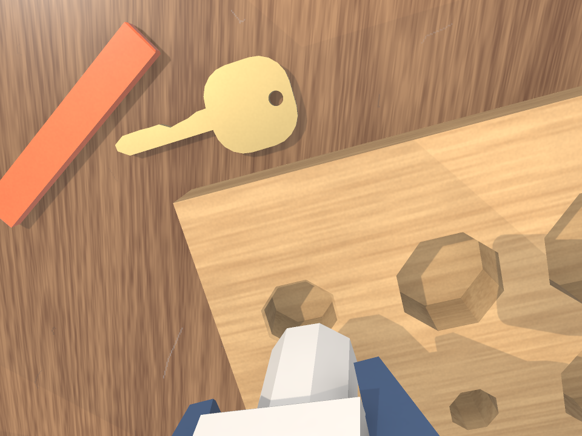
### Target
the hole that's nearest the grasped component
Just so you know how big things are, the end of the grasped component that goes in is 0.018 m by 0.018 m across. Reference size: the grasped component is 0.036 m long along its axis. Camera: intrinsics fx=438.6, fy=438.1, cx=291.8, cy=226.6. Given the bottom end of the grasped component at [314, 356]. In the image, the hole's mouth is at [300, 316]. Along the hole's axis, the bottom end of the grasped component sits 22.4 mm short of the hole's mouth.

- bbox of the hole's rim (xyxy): [265, 283, 336, 347]
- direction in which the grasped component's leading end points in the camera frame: [0.14, -0.45, 0.88]
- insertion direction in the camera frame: [0.05, -0.28, 0.96]
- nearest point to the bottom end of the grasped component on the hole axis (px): [297, 363]
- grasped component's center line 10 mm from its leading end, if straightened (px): [314, 384]
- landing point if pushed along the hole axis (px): [314, 310]
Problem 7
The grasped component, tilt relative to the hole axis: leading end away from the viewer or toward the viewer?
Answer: toward
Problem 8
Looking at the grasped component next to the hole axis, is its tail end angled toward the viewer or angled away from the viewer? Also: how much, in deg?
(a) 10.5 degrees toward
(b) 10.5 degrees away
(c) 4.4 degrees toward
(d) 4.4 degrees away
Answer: b
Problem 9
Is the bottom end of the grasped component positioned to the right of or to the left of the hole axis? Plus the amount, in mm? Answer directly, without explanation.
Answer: 3.8 mm right
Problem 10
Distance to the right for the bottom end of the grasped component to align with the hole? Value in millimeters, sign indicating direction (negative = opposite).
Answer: -3.8
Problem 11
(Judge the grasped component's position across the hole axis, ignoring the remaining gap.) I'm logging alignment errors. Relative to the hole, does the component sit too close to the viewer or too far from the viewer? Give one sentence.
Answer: It sits too close to the viewer.
